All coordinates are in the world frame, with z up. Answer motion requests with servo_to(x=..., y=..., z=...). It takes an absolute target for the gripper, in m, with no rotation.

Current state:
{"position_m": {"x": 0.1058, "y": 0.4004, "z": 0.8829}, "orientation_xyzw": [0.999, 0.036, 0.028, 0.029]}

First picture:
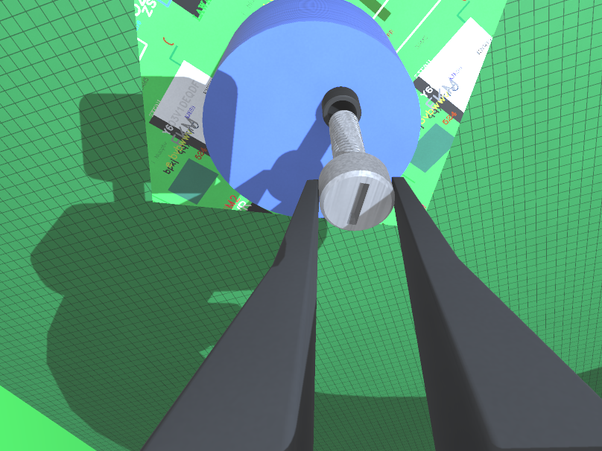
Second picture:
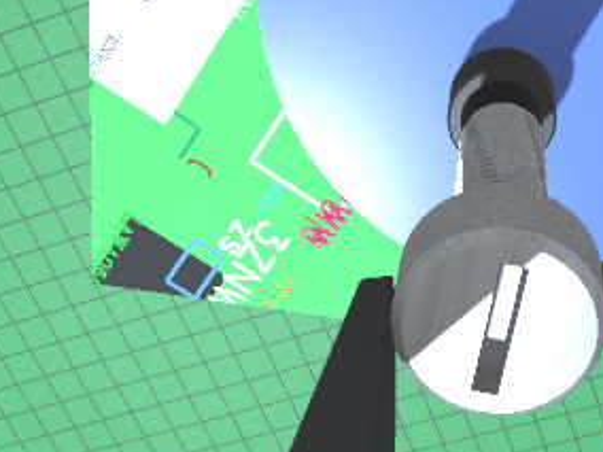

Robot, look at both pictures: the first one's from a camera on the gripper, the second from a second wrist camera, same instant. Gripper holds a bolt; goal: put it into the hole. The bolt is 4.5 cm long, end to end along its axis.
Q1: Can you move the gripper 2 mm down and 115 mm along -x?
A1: servo_to(x=-0.0092, y=0.4004, z=0.8809)
